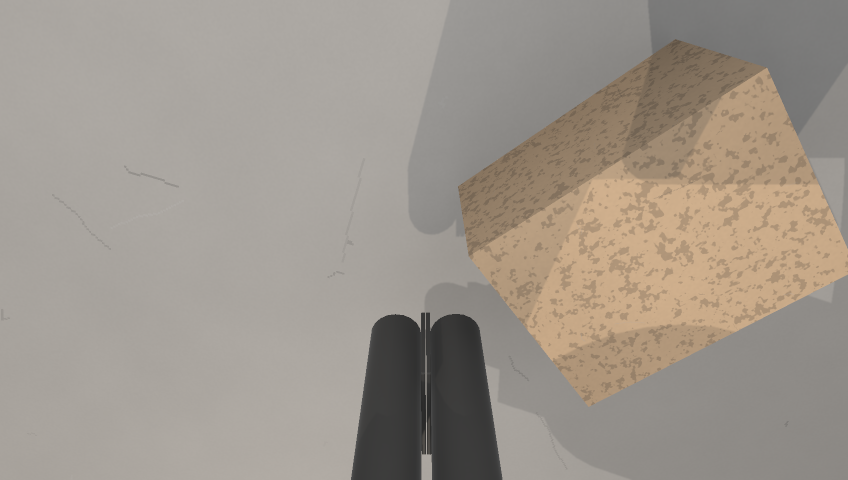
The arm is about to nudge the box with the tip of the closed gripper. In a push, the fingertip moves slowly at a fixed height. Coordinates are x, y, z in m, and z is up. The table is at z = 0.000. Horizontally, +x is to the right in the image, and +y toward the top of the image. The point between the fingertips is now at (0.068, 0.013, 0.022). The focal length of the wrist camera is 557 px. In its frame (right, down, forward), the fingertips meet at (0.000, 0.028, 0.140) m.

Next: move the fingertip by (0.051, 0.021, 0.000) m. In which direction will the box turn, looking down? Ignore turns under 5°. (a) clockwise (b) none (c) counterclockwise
c

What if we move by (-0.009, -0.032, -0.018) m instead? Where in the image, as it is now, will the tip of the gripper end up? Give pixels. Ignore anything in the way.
(394, 399)

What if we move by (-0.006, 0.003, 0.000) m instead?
(401, 342)
